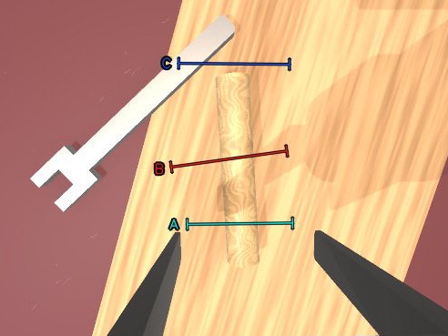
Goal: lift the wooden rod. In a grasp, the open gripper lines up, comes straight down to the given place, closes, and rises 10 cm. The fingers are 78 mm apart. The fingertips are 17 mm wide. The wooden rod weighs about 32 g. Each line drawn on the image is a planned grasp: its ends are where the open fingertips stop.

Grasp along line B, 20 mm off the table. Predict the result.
It slips out of the fingers as they lift.
